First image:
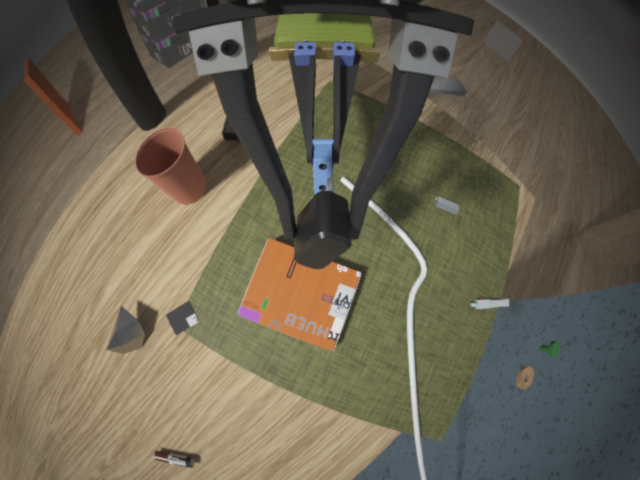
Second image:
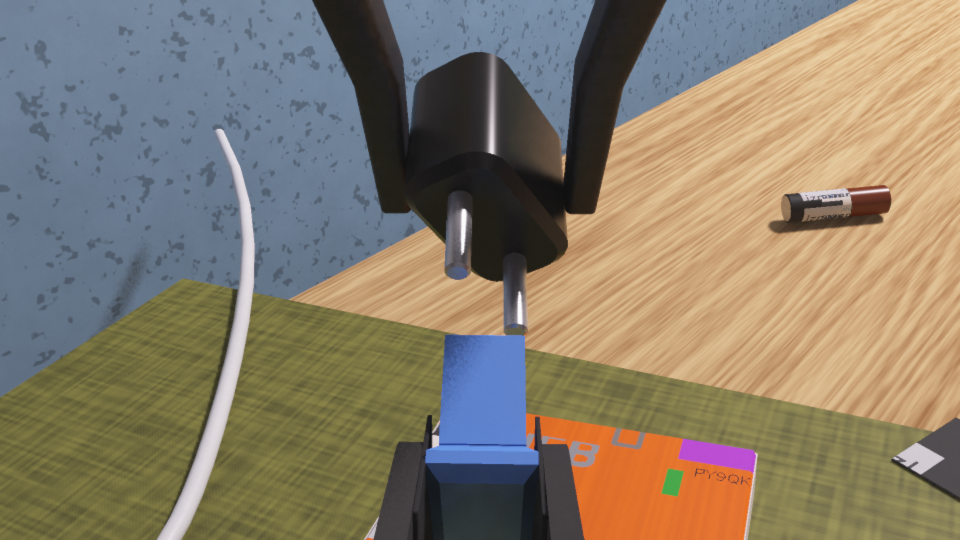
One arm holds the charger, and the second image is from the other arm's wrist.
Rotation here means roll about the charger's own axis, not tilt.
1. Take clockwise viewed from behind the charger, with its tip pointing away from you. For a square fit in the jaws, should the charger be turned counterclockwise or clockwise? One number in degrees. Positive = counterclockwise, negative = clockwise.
+31.3
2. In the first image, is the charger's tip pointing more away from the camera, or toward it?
away
